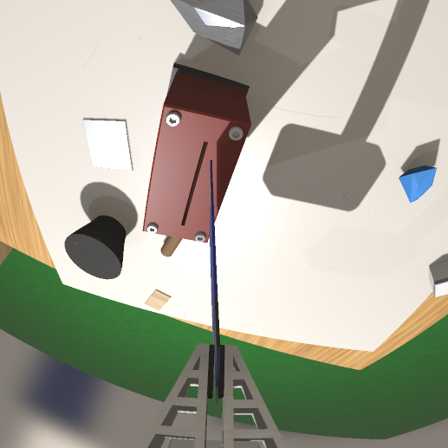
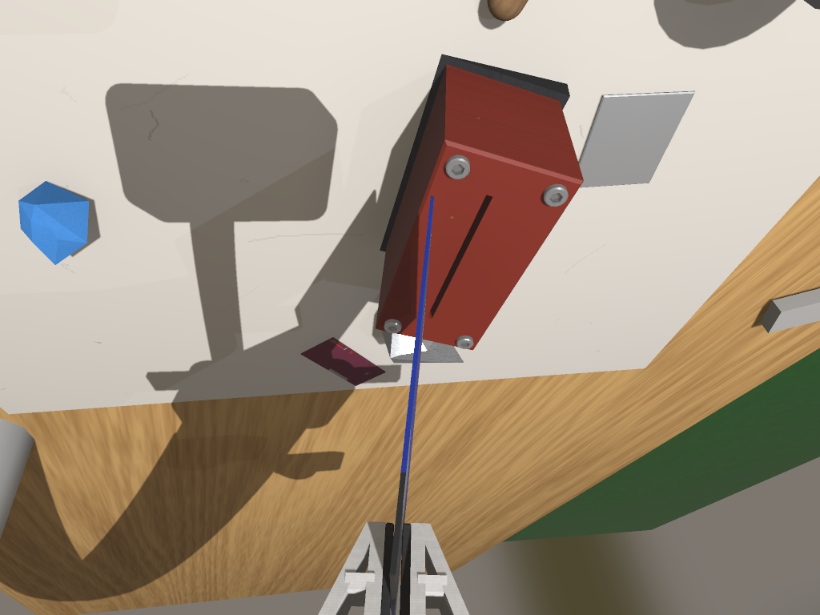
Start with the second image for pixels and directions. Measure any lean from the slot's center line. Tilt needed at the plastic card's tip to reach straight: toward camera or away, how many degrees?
Away, 3°

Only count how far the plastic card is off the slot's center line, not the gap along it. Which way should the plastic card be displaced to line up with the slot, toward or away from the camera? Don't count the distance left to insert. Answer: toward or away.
away

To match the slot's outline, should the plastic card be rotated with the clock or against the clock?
with

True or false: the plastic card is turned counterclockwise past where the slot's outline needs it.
True

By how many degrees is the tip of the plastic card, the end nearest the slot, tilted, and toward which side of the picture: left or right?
2° to the right

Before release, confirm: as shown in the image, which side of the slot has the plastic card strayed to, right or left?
Left
